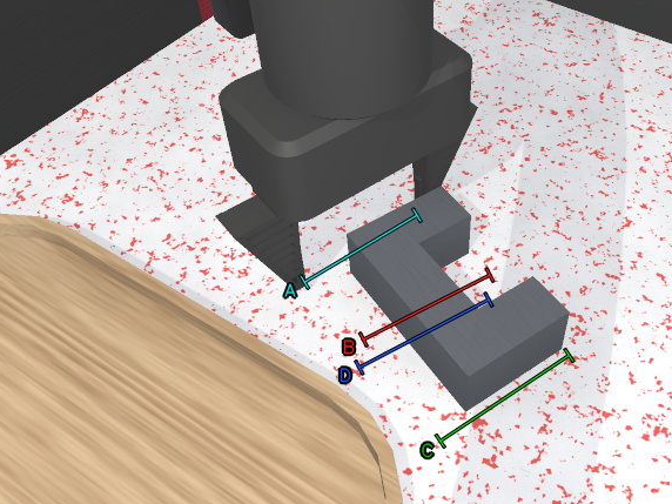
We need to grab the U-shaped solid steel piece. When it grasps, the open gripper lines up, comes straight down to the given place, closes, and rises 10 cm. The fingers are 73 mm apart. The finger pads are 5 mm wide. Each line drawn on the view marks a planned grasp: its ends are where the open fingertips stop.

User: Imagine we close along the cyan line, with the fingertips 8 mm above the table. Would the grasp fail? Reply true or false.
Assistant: true
